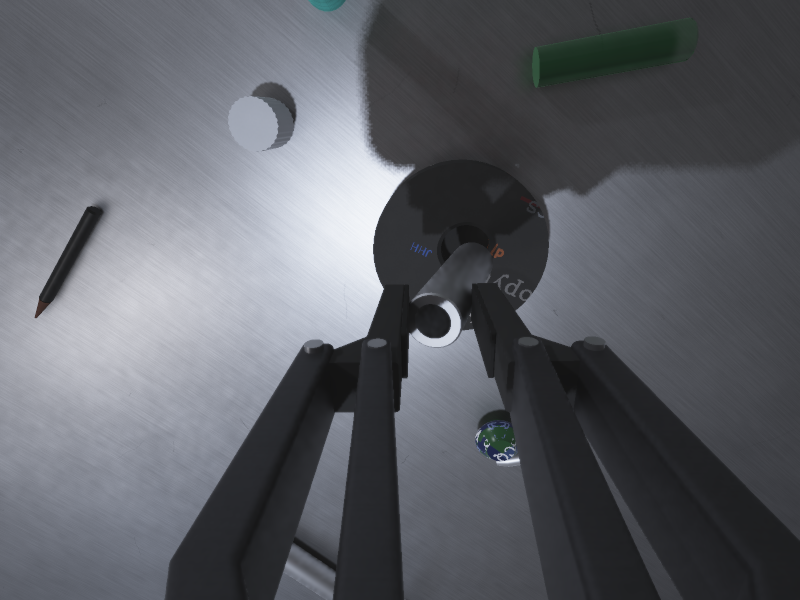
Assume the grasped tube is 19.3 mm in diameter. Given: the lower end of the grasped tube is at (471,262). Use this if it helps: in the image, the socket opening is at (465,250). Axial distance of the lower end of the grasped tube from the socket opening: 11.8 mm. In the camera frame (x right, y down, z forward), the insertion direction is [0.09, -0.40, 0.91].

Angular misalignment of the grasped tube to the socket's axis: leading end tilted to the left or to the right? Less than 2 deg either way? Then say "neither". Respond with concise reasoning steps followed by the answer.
Leading end at (471,262)
50 mm back along its center line: (447,299)
If it were straight, that would be at (481,307)
The difference has a component of 32.0 px to the left
At about 2.8 px/mm, that's 32.0 / 2.8 = 11.4 mm
Its tail end leans asin(11.4 / 50) = 13° that way, so its leading end points to the right
Answer: Right

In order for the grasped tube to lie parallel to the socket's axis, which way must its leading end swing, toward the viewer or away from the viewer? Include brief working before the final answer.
Leading end at (471,262)
50 mm back along its center line: (447,299)
If it were straight, that would be at (481,307)
The difference has a component of 12.3 px toward the viewer
At about 2.52 px/mm, that's 12.3 / 2.52 = 4.9 mm
Its tail end leans asin(4.9 / 50) = 6° that way, so its leading end points away from the viewer
Answer: Toward

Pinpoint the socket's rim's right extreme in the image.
(490,245)

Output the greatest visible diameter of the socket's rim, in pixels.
50 px

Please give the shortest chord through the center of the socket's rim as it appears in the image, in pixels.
47 px

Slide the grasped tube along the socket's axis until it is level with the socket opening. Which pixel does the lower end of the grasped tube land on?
(470,255)
